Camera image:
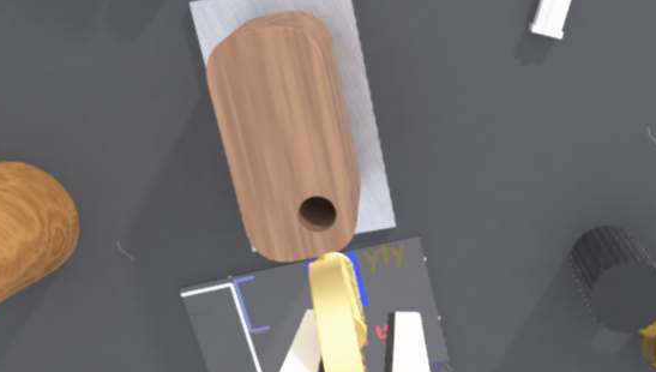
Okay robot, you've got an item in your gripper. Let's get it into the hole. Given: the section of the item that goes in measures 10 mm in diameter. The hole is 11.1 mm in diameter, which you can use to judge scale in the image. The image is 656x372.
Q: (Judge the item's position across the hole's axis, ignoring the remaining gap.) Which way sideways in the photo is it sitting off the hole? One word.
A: right
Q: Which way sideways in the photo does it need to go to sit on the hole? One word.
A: left
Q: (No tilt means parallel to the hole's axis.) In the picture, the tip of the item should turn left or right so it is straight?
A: right
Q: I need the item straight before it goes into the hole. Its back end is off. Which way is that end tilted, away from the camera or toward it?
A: Toward the camera.
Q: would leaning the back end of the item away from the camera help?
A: yes
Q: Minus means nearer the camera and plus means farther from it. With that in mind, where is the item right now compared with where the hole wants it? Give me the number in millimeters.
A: -4.5 mm
